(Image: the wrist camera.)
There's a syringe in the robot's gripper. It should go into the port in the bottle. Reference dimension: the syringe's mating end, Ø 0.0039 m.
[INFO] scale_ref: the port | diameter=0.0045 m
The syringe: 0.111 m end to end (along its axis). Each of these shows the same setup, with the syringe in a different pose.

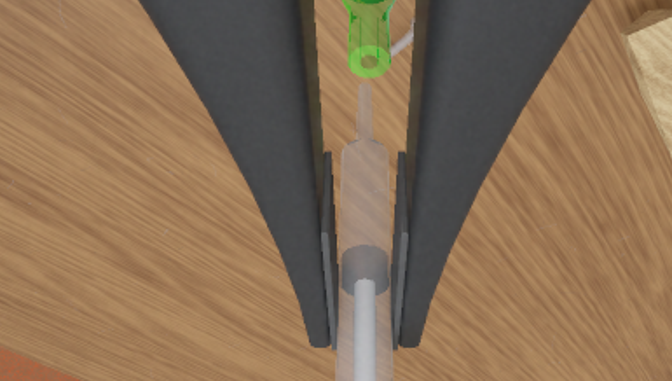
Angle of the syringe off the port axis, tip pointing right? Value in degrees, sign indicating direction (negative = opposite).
0

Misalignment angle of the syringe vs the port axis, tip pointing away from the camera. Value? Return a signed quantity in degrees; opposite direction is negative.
0

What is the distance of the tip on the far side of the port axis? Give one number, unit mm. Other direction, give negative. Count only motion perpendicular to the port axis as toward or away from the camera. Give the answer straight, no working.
0
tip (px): (364, 87)
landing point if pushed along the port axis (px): (364, 62)

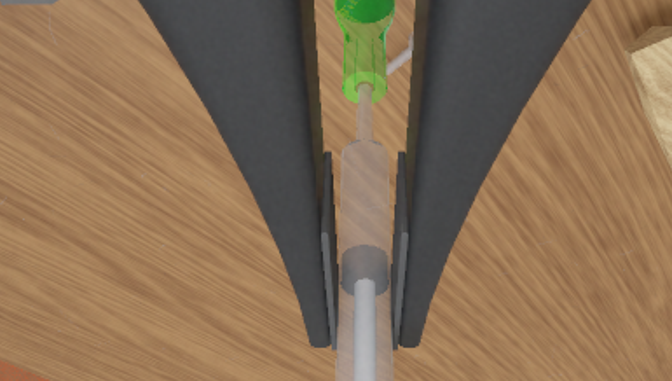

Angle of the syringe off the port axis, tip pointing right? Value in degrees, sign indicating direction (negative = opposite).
0

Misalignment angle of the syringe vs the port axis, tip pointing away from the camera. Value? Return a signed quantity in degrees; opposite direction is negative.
0

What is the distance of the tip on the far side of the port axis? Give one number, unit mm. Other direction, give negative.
0
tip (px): (364, 88)
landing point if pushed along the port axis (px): (364, 88)

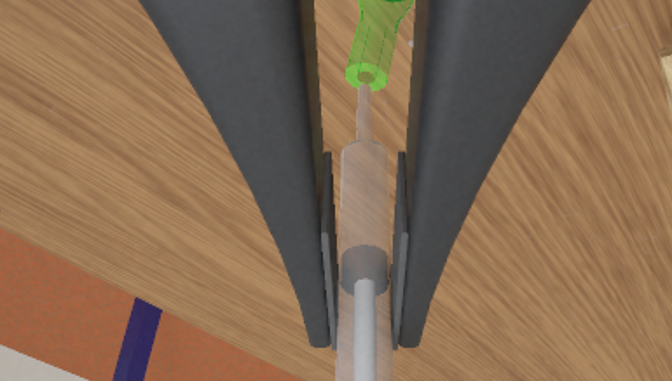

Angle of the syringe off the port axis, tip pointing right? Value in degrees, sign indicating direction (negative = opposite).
-8

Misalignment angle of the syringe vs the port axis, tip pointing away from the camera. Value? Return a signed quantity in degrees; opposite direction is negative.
9

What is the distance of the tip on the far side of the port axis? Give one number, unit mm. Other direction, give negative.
-3
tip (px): (364, 88)
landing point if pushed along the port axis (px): (369, 68)

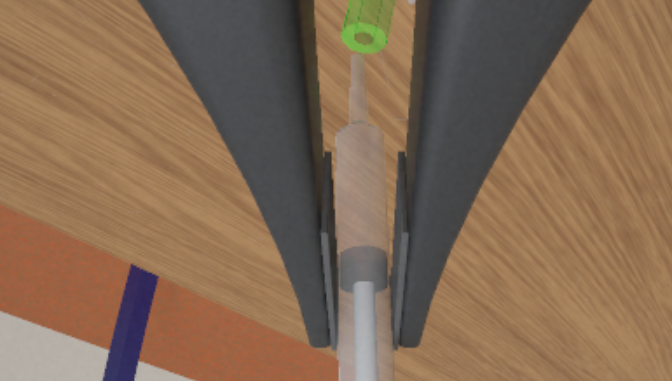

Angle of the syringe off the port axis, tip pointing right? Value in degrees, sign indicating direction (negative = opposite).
-10

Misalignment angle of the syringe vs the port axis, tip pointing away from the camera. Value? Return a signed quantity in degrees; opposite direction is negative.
3

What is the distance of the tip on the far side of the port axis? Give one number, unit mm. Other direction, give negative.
1
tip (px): (357, 58)
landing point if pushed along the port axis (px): (361, 41)
